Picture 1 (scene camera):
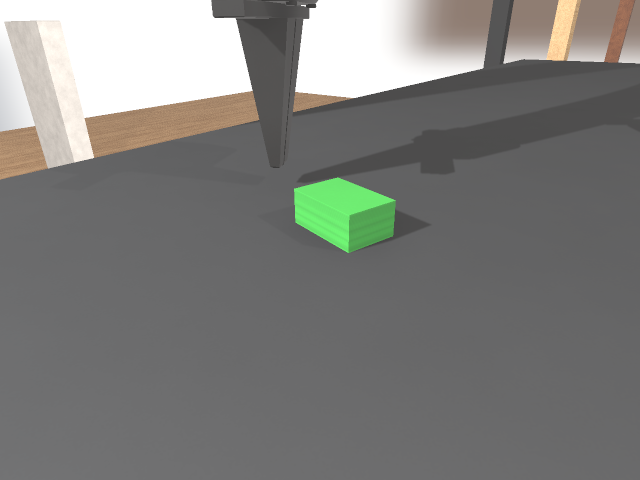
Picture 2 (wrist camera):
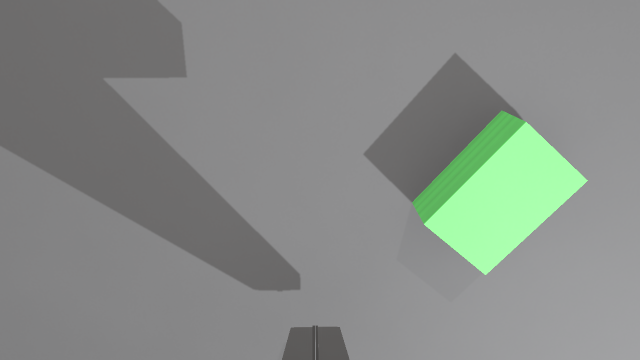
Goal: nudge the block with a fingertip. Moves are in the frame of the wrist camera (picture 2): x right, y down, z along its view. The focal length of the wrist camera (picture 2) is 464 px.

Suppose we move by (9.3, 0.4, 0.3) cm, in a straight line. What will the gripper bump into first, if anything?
Nothing

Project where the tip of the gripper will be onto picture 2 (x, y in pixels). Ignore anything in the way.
(621, 340)

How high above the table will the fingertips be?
1.1 cm

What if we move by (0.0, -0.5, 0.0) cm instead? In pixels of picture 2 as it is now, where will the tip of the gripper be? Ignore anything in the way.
(315, 315)
